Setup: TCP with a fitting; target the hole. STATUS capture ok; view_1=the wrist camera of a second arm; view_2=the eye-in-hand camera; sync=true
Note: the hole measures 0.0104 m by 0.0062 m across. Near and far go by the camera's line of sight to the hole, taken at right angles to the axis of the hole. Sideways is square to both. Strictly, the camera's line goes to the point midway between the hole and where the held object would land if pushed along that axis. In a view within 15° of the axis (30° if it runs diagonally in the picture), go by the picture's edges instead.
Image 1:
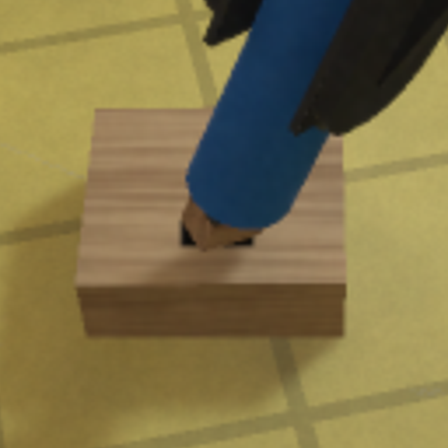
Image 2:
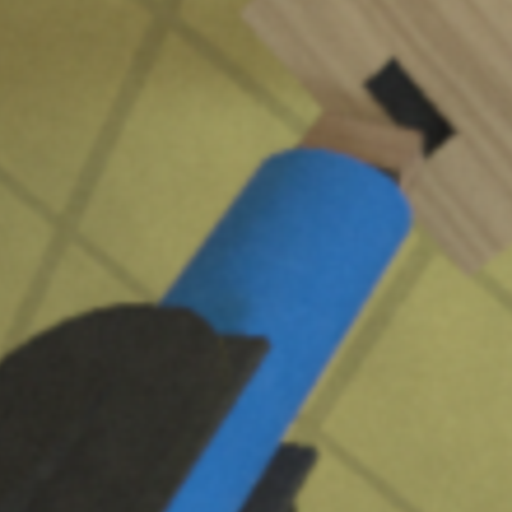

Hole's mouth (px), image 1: [217, 229]
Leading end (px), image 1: [220, 227]
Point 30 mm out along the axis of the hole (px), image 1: [204, 66]
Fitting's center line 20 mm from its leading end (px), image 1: [267, 130]
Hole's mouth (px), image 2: [409, 108]
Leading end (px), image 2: [374, 141]
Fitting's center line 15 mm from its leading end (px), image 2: [304, 245]
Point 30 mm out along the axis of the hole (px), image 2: [171, 243]
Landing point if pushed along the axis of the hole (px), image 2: [399, 127]
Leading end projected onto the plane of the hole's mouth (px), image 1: [221, 245]
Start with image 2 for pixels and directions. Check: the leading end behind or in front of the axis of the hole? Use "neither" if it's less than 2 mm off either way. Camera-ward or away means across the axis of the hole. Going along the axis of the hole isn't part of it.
Behind
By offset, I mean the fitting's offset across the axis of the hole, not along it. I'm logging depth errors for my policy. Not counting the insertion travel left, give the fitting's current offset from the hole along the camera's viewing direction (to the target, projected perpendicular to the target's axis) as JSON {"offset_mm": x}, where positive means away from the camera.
{"offset_mm": 2.8}
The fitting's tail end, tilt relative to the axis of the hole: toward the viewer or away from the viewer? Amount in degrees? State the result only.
Toward, 1.5°
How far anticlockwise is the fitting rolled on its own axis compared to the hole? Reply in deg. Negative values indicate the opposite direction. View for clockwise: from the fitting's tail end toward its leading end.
+33.4
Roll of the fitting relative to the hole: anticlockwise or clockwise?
Anticlockwise
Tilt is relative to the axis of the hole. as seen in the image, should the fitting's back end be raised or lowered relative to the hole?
it should be raised.
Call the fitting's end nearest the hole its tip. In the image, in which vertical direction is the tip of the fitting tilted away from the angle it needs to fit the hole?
Up
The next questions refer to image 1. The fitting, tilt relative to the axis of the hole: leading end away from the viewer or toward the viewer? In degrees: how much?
Away, 3.3°
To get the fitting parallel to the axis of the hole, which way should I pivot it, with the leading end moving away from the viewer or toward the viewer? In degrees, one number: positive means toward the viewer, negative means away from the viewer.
+3.3
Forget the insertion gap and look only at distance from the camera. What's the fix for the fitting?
Move it away from the camera.
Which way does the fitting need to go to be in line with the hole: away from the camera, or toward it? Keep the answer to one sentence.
It needs to go away from the camera.
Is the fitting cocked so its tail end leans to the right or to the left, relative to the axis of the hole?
Right
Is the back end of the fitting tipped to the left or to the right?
right
